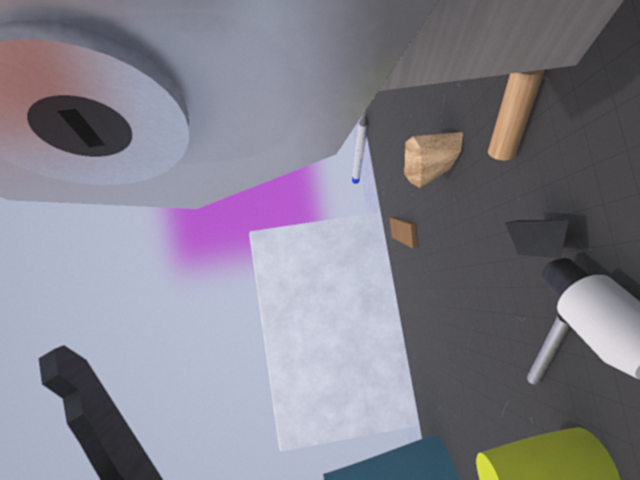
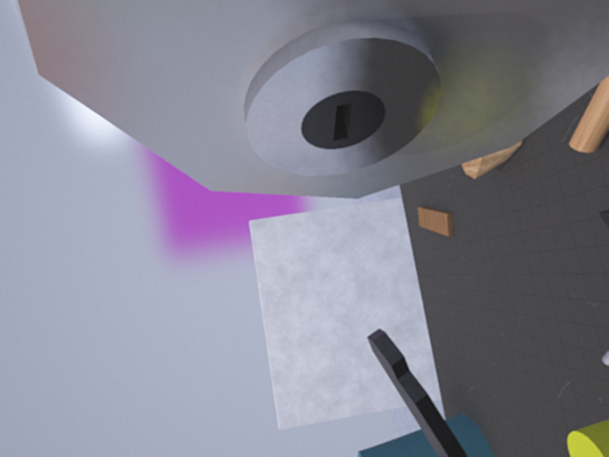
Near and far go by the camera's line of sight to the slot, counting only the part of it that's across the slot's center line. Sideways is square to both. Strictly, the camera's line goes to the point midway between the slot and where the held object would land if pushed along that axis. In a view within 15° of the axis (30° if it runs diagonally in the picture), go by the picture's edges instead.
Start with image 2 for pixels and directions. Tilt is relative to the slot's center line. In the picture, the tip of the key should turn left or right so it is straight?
right

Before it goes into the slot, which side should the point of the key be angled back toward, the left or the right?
It should be angled back toward the right.

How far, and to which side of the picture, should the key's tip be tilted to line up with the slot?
18° to the right

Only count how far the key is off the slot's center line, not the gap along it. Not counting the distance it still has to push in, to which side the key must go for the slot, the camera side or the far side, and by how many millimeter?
To the camera side, 2 mm.

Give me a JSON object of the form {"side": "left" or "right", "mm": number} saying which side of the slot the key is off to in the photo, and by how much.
{"side": "left", "mm": 3}

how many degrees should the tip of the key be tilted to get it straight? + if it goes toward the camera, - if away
-28°

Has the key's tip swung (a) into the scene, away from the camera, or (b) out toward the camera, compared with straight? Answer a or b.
b
